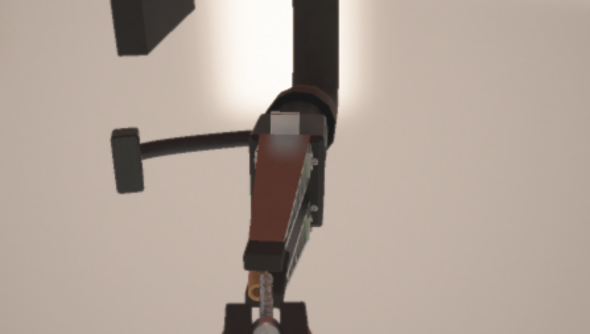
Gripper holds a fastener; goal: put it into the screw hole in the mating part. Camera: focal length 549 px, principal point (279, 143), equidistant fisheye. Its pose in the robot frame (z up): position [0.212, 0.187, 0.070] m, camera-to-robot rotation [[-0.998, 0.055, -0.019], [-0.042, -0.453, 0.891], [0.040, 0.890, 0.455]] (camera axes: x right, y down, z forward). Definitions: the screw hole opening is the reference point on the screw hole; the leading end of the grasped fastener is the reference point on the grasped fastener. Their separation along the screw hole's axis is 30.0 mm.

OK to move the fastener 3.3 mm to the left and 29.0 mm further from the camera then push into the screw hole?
Not yet. Swing the fastener's back end 2.7° further from the camera, pivoting on its tip. Then make that move, and guide it straight in.

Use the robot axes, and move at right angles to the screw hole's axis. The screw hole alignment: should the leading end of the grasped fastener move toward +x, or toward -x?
+x

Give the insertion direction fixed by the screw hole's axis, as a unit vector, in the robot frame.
[0.00, 0.99, 0.12]

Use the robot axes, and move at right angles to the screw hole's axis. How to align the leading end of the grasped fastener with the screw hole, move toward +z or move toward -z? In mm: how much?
28.6 mm +z

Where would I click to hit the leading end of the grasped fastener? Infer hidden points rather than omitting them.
(266, 277)

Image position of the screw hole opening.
(258, 292)

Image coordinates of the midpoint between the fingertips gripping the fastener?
(266, 322)

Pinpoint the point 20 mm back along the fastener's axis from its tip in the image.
(266, 306)

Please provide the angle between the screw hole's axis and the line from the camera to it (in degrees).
35.9

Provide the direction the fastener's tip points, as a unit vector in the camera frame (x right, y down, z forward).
[-0.02, -0.30, 0.95]

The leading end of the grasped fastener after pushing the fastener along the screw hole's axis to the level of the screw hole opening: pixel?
(265, 239)
